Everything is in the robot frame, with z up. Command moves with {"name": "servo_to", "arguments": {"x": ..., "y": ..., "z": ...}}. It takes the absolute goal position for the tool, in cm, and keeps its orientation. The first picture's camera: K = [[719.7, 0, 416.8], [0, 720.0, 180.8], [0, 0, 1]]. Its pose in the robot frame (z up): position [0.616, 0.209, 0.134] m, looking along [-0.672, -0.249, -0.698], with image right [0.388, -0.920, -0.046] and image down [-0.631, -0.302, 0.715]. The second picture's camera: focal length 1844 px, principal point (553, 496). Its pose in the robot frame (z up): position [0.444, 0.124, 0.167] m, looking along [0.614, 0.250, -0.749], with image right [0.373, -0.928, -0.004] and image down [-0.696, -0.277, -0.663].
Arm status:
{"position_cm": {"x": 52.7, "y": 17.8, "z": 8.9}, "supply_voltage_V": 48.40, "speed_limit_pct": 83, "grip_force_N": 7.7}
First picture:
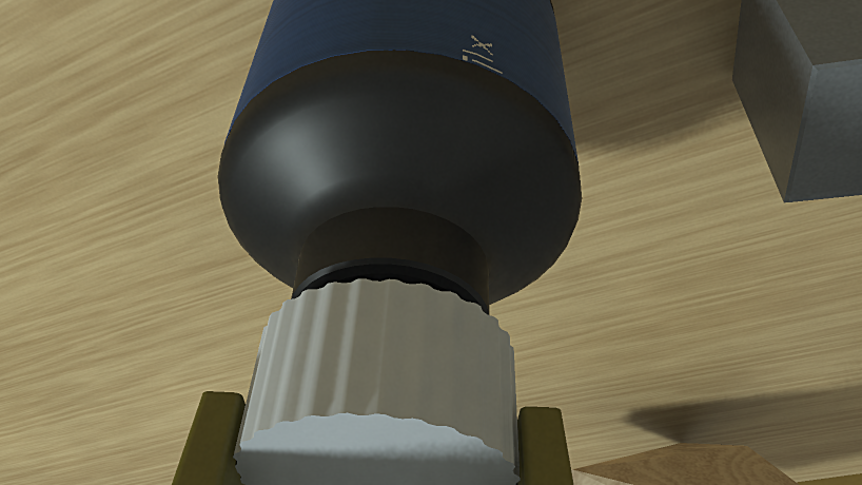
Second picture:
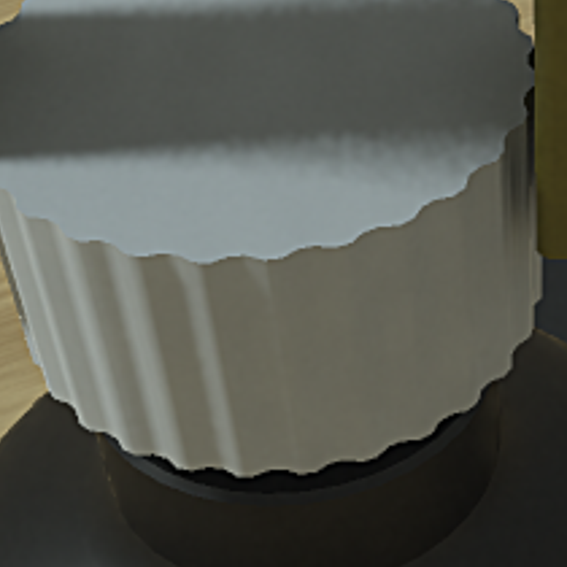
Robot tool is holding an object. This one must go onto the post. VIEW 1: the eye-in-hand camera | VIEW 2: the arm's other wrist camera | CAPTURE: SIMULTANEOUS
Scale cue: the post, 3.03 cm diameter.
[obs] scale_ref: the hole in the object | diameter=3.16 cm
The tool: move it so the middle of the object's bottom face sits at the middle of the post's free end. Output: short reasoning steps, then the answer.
Now at {"x": 52.7, "y": 17.8, "z": 8.9}
Move by {"x": 0.0, "y": 0.0, "z": -0.6}
x: 52.7 + 0.0 = 52.7
y: 17.8 + 0.0 = 17.8
z: 8.9 - 0.6 = 8.3
Final answer: {"name": "servo_to", "arguments": {"x": 52.7, "y": 17.8, "z": 8.3}}
